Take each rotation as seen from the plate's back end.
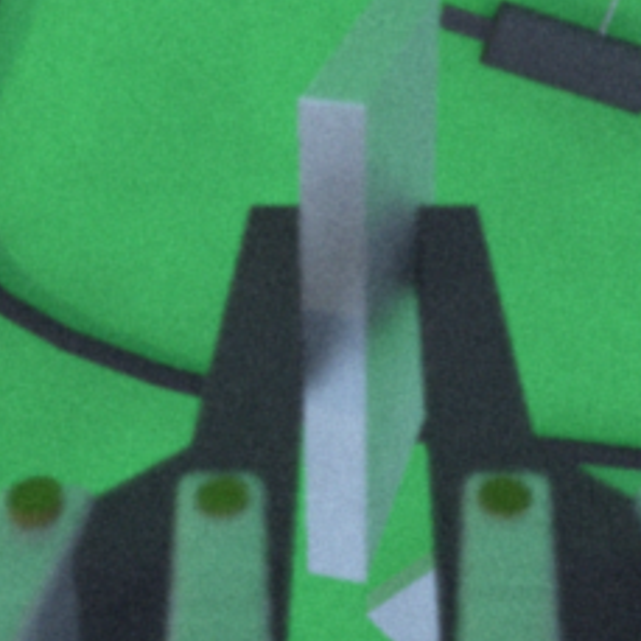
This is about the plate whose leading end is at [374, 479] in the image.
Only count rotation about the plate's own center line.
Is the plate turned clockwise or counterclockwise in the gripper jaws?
Clockwise
